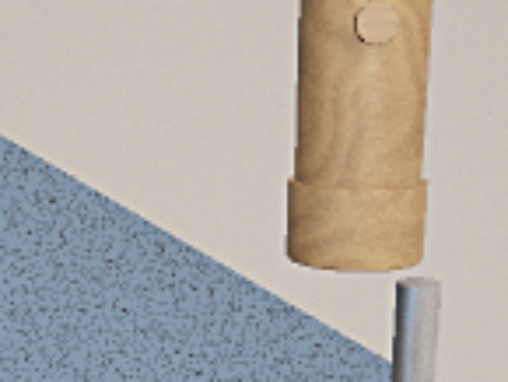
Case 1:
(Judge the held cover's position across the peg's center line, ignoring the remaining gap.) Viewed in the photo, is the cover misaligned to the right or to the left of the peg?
Left

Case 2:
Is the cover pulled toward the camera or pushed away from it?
pushed

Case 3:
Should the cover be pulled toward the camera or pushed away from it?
pulled
